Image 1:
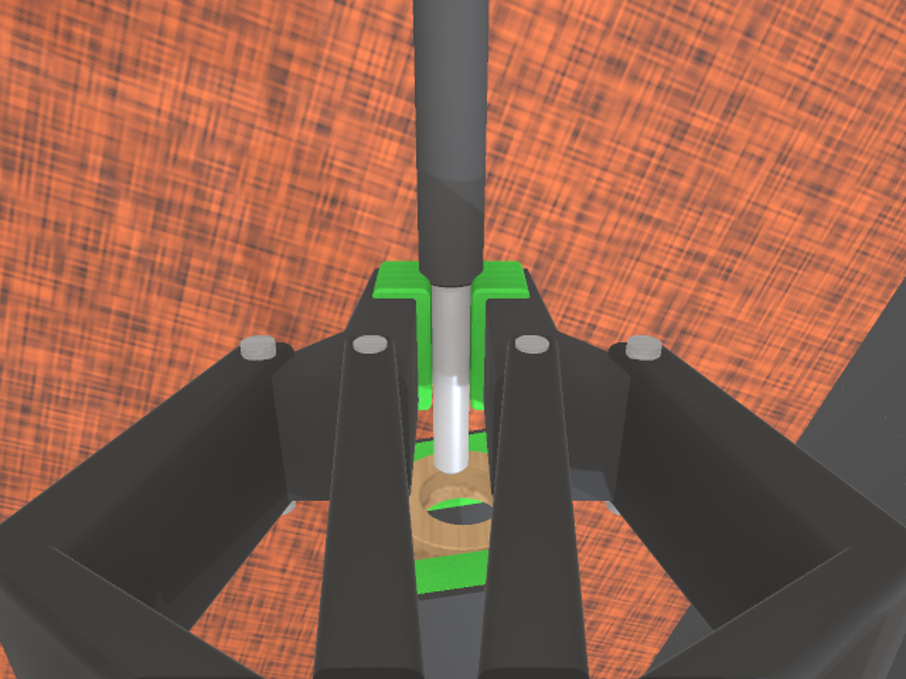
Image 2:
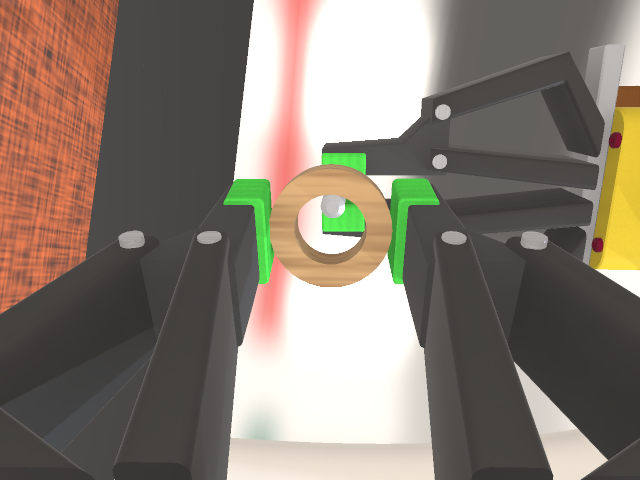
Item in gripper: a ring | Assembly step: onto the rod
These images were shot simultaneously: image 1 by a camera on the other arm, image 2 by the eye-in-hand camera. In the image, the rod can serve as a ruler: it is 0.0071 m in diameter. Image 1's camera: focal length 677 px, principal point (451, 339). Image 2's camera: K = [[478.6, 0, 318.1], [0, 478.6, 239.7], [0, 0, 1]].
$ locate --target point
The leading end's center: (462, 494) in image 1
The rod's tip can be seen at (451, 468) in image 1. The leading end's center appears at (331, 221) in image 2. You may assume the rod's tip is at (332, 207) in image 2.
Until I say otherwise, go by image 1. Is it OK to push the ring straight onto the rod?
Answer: Yes. It's lined up and straight, so guide it straight on.
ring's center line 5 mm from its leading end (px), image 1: (462, 512)
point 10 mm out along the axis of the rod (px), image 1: (451, 506)
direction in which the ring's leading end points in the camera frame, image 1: [0.00, -0.89, -0.45]
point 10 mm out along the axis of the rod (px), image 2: (331, 215)
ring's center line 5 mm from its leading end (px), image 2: (330, 226)
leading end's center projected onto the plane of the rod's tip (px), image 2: (332, 215)
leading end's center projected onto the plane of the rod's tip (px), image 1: (462, 468)
